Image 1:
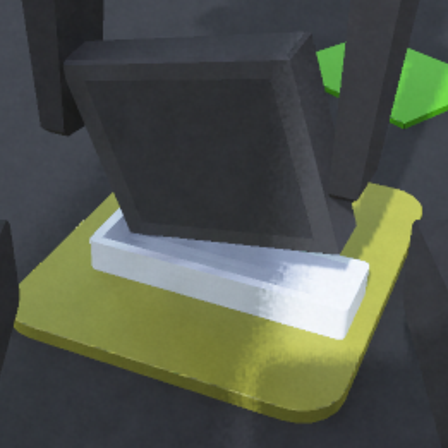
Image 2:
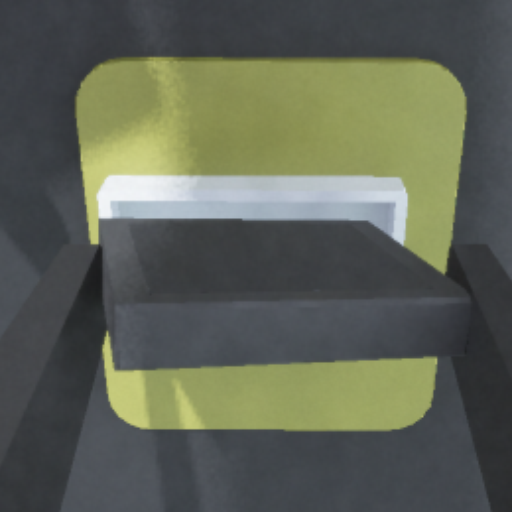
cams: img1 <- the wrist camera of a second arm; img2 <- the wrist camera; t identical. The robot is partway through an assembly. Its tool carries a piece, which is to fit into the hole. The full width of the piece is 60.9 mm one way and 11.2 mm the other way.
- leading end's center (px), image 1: (237, 231)
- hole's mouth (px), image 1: (227, 251)
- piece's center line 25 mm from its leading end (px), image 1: (210, 149)
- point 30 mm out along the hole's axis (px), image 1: (230, 150)
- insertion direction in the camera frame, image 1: [-0.02, 0.82, 0.57]
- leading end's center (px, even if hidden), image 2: (237, 242)
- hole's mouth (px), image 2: (253, 233)
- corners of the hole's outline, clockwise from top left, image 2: (109, 200), (395, 202), (390, 264), (116, 263)
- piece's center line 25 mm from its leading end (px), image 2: (264, 278)
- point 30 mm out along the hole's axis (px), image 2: (249, 296)
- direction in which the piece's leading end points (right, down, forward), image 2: [-0.26, -0.30, 0.92]
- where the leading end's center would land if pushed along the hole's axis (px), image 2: (238, 227)
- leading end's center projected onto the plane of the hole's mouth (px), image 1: (236, 257)
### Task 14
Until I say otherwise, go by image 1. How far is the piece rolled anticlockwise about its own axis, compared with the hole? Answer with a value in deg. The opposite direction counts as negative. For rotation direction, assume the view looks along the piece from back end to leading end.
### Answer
-6
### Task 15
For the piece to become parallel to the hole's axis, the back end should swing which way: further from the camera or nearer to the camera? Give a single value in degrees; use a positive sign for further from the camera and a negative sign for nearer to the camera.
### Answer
2
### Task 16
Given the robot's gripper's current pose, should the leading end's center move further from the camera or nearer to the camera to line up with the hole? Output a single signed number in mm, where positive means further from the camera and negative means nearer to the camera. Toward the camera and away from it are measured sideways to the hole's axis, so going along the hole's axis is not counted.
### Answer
3
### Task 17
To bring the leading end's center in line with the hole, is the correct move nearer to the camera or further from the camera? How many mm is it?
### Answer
3 mm further
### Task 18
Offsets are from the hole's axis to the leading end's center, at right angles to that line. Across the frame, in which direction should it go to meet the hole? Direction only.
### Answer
left
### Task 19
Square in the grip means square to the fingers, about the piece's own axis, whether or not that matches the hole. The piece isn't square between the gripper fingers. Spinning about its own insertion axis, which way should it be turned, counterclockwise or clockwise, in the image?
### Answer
counterclockwise
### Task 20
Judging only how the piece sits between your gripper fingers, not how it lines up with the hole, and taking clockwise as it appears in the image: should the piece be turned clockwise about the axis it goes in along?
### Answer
No
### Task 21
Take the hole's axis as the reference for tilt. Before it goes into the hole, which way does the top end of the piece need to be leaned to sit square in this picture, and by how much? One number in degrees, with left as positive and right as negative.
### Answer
-17°
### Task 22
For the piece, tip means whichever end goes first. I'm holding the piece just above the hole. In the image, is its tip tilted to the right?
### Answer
Yes
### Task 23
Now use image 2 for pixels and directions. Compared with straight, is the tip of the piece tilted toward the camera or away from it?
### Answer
The tip is tilted 10° away from the camera.
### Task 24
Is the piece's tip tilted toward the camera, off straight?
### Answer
No.
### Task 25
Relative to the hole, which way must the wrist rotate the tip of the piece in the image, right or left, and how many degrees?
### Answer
Right, 14 degrees
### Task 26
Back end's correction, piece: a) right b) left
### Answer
b
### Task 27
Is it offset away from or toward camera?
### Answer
Toward
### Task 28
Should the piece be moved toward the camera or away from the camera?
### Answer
away from the camera
